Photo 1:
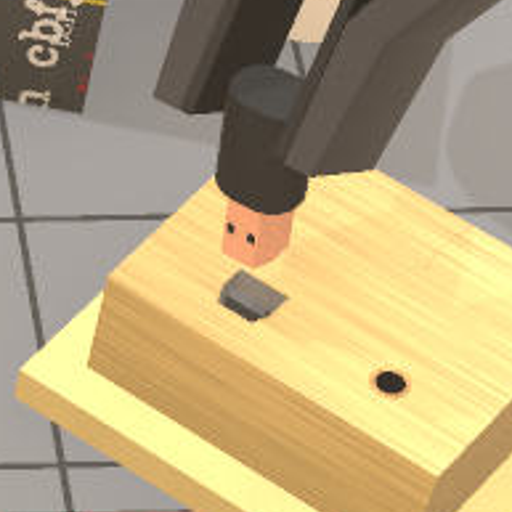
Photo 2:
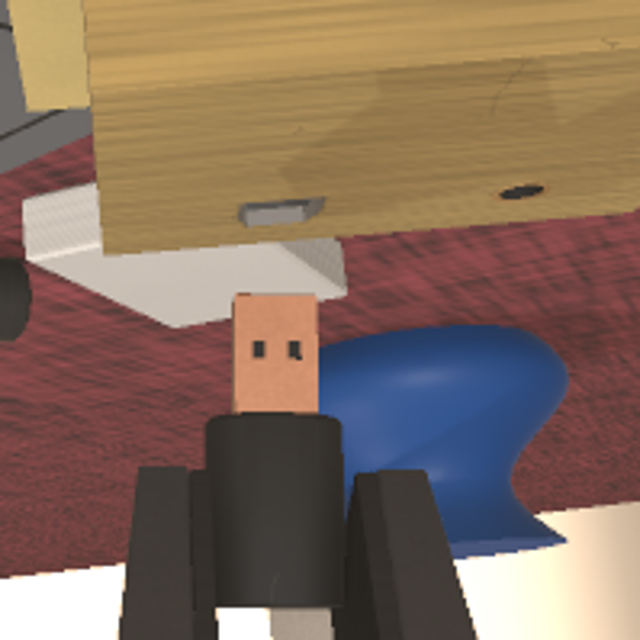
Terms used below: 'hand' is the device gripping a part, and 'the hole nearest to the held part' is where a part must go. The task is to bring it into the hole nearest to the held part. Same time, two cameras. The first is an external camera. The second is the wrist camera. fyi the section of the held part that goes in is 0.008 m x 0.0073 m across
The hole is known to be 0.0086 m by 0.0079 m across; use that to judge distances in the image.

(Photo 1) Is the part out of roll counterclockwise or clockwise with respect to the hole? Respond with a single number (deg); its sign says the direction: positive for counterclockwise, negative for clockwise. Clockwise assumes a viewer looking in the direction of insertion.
-1
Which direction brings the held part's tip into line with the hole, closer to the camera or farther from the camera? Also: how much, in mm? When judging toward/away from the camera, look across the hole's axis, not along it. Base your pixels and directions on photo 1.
1 mm closer
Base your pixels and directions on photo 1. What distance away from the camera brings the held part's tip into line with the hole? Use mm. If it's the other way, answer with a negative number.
-1
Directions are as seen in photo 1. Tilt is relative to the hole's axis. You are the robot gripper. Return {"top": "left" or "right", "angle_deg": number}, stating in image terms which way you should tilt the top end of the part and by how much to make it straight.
{"top": "right", "angle_deg": 5}
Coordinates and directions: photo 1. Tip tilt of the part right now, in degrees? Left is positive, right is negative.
-5°
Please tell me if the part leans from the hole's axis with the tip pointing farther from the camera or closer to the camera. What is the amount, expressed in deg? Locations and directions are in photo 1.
2° closer
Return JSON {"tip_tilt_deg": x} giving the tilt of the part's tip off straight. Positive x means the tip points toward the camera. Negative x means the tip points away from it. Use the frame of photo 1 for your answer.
{"tip_tilt_deg": 2}
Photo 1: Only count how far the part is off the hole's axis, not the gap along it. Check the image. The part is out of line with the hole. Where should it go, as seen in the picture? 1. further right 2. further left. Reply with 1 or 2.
1
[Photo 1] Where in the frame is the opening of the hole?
(249, 297)
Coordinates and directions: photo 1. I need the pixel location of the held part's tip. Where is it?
(251, 248)
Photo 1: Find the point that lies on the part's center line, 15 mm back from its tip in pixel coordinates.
(262, 172)
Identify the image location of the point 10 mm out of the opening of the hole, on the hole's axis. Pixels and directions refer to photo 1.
(262, 251)
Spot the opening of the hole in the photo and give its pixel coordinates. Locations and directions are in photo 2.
(279, 212)
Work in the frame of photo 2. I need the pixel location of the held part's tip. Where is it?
(271, 302)
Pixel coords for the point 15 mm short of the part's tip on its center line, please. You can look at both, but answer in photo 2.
(273, 450)
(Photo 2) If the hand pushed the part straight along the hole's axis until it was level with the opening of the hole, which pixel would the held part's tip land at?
(261, 213)
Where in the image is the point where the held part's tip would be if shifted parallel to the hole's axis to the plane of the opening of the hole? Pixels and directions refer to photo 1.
(239, 292)
